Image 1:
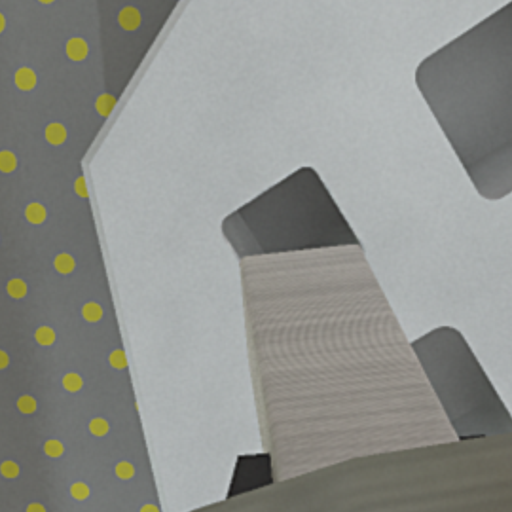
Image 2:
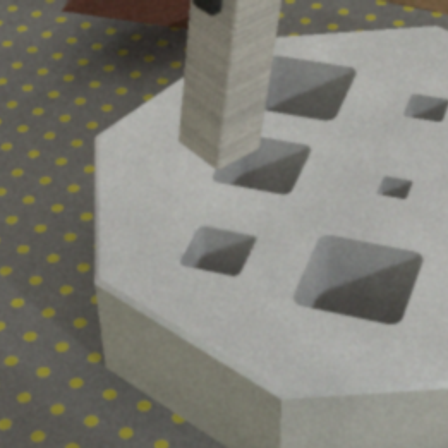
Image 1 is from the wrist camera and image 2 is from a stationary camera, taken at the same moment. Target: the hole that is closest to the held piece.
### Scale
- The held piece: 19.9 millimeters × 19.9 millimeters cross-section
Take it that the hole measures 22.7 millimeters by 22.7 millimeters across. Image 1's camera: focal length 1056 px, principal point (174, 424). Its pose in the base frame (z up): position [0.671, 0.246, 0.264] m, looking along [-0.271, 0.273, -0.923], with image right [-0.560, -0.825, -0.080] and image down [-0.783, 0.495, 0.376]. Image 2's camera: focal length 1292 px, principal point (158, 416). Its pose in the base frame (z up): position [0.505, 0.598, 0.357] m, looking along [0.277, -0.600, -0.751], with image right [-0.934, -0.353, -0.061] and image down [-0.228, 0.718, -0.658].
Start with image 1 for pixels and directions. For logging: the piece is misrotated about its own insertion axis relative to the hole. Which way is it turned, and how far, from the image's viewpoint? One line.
clockwise 28 degrees
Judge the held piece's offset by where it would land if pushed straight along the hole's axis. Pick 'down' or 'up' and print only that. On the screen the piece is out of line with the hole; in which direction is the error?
down
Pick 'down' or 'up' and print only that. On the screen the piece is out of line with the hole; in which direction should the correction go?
up
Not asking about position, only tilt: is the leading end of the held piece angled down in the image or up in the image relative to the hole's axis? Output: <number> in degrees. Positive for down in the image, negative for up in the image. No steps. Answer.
-5
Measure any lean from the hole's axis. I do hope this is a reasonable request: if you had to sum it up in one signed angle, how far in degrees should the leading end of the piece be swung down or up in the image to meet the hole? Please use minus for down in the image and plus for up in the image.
-5°
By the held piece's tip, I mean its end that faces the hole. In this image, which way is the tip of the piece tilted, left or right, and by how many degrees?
Left, 5 degrees
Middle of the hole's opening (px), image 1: (291, 239)
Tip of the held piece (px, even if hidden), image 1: (302, 305)
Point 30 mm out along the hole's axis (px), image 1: (295, 274)
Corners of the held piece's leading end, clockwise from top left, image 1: (244, 260), (355, 247), (359, 349), (253, 360)
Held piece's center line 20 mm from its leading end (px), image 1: (317, 353)
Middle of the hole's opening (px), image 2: (218, 249)
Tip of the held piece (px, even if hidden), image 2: (218, 145)
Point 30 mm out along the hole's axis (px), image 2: (215, 183)
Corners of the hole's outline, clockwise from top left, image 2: (199, 224), (257, 235), (238, 276), (177, 263)
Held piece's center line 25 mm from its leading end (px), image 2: (226, 83)
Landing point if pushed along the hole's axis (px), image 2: (222, 250)
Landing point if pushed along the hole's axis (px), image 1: (295, 244)
